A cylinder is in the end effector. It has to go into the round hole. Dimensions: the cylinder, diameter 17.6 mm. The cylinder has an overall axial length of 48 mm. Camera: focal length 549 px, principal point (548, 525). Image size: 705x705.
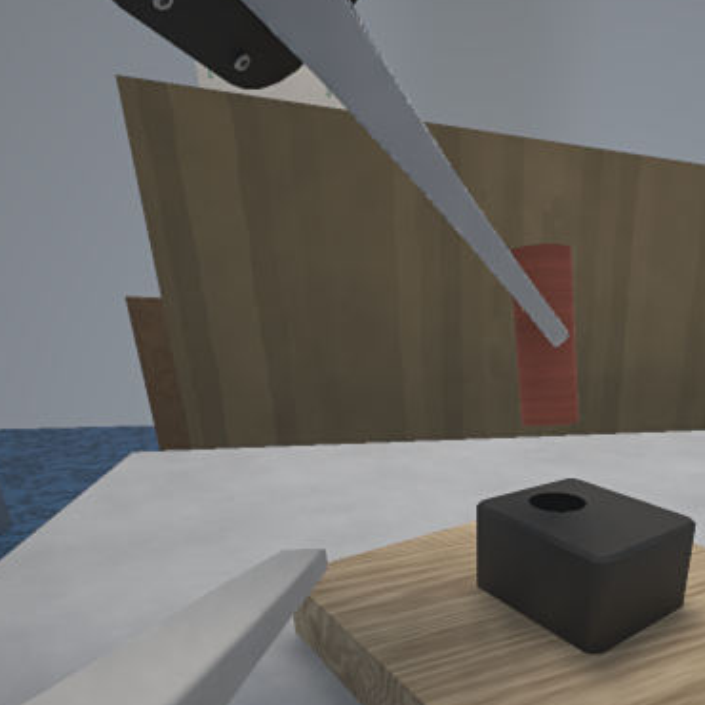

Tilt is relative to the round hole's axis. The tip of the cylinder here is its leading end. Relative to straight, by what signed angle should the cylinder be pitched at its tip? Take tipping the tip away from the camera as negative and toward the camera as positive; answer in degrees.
-6°
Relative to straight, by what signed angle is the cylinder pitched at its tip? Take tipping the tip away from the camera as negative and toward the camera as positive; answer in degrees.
+6°
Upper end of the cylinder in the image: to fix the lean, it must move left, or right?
right
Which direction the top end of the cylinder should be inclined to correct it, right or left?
It should be inclined to the right.
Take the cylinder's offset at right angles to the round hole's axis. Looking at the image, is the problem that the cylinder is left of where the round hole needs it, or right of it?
It's left of it.
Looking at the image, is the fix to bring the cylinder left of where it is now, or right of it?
The fix is to bring it right.
